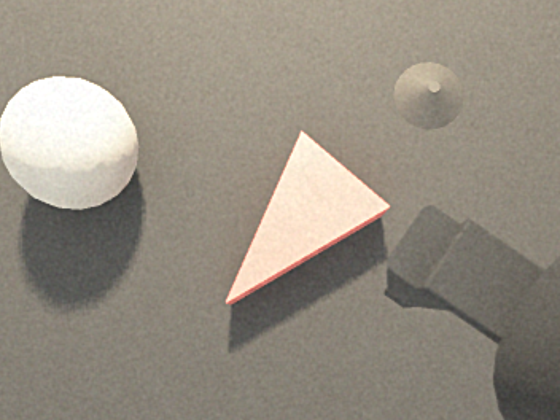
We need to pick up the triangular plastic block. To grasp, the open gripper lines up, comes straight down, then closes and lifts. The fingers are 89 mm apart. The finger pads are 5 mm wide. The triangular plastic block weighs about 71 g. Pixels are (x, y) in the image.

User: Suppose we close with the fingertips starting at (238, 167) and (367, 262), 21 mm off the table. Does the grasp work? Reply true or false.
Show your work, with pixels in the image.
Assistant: Way in: clear.
The fingers overlap it by 4 mm from their tips.
Width at the pads: 43 mm
Once gripped, the pads press on it about 20° from head-on.
Weight: about 71 g
Center of mass: (305, 217), 1 mm horizontally from the middle of where it's gripped
The pads can hold that.
Answer: true
